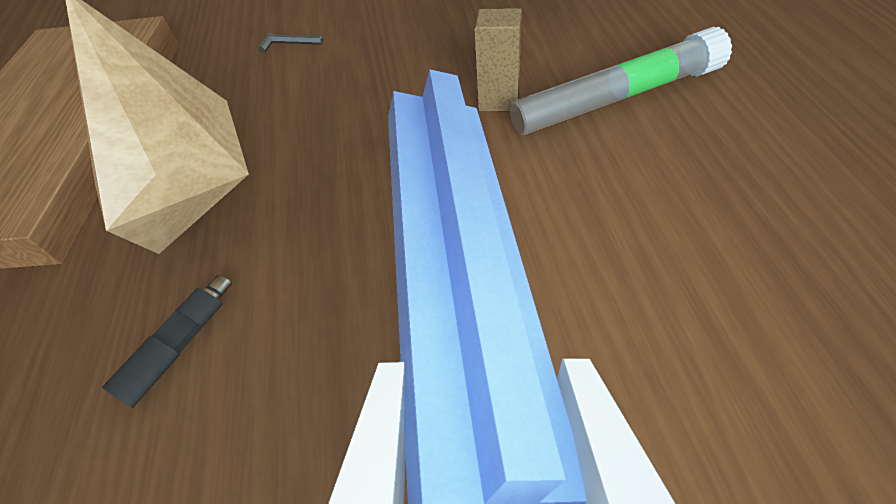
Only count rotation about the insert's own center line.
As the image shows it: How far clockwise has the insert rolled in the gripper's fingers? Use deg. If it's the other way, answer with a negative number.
16.2

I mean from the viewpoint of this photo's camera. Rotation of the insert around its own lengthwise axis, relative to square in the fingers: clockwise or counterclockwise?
clockwise

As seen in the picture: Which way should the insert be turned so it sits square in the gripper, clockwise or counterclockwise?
counterclockwise
